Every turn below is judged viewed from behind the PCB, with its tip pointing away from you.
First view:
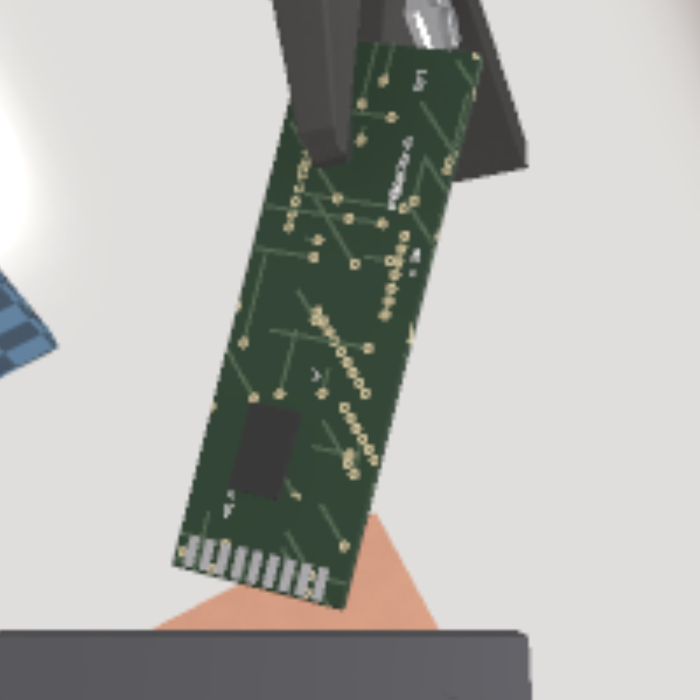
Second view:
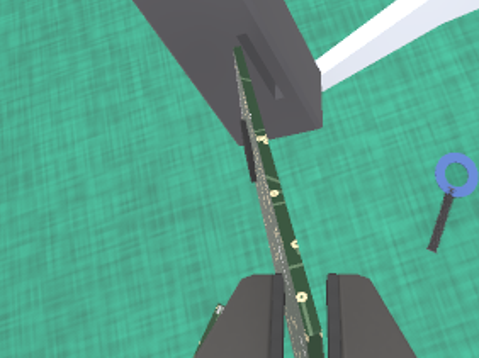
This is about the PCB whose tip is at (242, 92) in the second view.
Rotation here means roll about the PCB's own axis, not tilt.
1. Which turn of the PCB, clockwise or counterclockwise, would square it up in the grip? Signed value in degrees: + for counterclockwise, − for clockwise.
-4.7
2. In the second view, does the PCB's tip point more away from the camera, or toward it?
away
